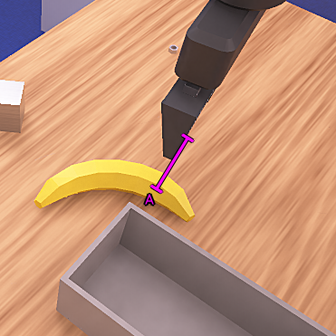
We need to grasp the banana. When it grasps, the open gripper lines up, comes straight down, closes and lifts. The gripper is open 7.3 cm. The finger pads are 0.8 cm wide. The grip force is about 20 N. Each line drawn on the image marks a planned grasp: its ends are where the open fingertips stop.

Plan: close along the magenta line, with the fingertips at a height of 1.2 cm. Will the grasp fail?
Yes
